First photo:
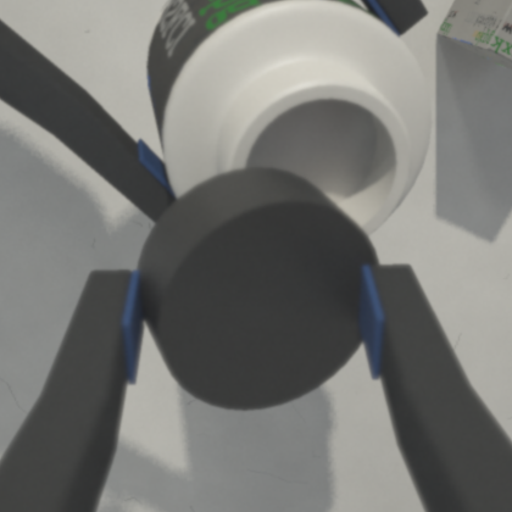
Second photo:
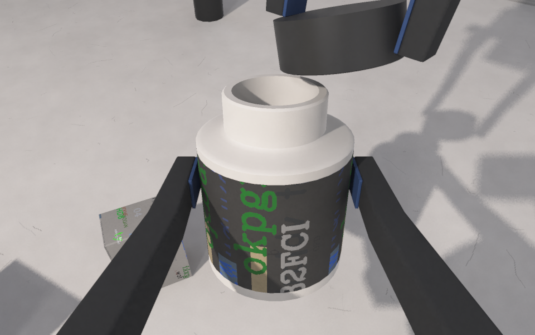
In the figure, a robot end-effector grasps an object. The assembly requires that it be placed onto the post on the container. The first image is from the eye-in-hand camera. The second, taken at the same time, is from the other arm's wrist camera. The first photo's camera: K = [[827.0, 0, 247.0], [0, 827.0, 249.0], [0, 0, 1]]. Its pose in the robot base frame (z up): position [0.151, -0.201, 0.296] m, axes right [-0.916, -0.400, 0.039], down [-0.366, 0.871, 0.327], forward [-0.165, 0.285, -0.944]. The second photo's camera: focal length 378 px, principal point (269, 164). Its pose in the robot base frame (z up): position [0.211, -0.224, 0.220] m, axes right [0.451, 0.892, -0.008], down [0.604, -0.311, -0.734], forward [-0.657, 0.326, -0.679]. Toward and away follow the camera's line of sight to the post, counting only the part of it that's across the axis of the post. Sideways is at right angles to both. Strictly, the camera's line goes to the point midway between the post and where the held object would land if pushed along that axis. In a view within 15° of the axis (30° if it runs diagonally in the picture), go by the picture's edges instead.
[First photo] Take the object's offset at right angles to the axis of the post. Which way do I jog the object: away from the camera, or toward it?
toward

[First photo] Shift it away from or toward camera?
Toward

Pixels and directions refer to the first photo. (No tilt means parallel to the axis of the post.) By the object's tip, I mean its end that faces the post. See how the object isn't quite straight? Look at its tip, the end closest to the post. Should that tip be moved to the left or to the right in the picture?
Right
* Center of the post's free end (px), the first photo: (321, 174)
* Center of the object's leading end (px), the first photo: (243, 269)
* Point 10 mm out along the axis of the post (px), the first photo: (336, 198)
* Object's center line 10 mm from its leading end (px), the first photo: (264, 298)
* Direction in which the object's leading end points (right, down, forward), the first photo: [-0.35, -0.44, 0.83]
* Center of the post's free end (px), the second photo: (275, 89)
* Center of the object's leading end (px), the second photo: (341, 60)
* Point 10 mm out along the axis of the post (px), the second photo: (275, 56)
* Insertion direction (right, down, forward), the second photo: [0.00, 0.86, 0.51]
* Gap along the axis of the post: 0.88 cm
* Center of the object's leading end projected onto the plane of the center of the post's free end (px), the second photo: (338, 88)
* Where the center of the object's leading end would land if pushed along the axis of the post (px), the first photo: (234, 244)
